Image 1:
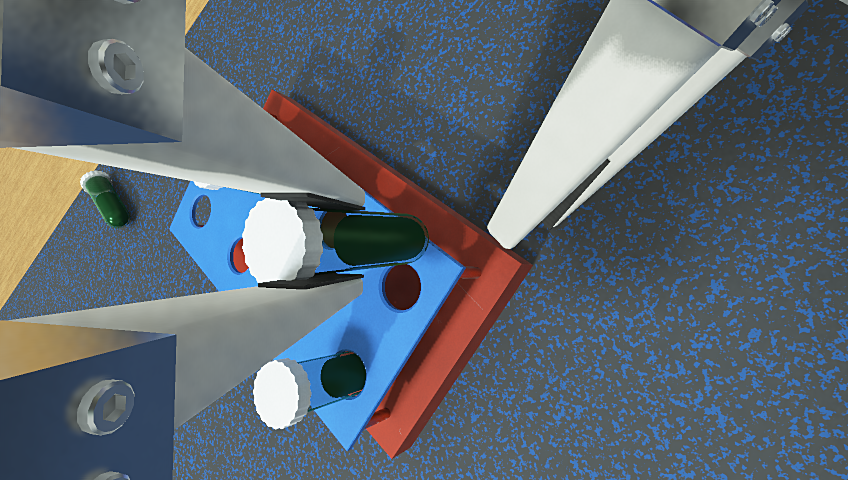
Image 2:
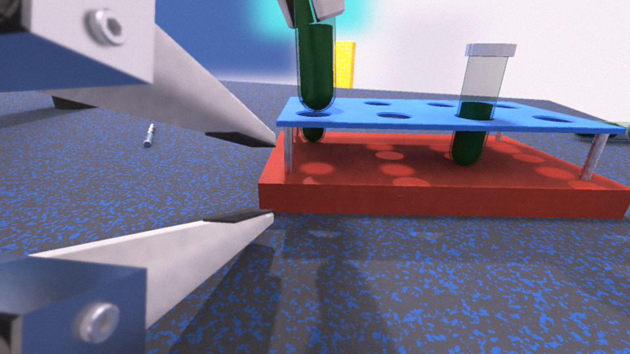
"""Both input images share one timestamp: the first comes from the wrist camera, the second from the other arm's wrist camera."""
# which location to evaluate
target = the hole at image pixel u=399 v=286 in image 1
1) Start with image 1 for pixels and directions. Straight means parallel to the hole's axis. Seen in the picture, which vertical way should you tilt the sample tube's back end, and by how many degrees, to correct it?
Up, 6°

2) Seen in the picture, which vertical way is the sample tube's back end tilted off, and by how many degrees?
Down, 6°

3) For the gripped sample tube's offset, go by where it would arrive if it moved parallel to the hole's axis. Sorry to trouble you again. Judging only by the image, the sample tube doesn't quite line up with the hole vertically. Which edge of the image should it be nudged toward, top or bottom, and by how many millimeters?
Bottom, 19.0 mm

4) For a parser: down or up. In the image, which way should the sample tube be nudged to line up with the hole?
down

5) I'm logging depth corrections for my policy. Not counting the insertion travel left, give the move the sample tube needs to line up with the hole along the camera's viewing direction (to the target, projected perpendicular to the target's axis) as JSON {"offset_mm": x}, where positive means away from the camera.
{"offset_mm": 9.4}

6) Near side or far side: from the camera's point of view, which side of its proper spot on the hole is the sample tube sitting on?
Near side

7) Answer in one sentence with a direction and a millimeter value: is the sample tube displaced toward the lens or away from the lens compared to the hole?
It is displaced 9.4 mm toward the lens.
